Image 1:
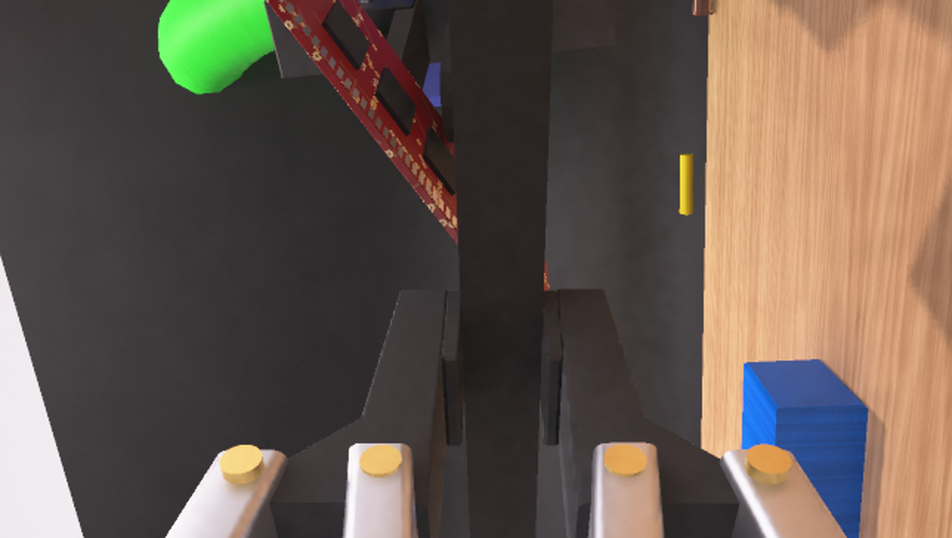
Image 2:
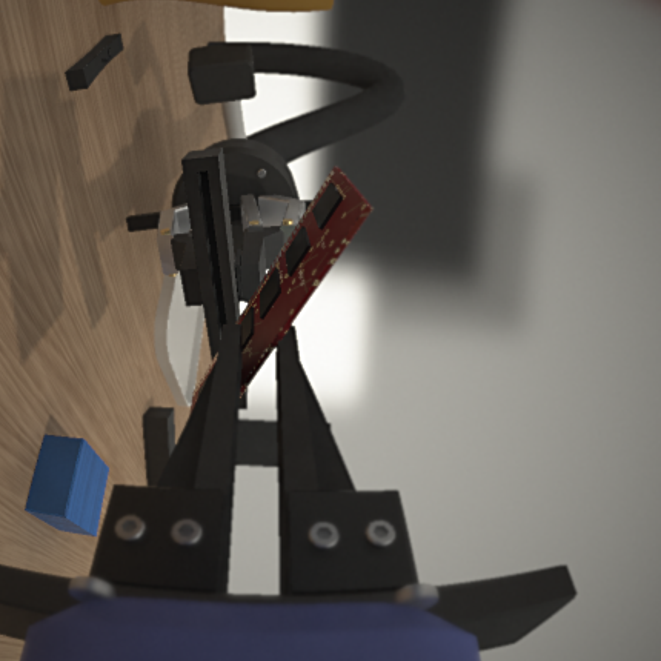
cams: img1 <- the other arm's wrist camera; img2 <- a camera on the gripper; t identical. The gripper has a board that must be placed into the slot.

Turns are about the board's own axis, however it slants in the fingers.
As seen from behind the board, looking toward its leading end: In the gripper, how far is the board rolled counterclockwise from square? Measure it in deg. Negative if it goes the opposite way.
-28

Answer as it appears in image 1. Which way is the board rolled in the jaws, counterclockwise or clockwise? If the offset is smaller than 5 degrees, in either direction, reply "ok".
counterclockwise
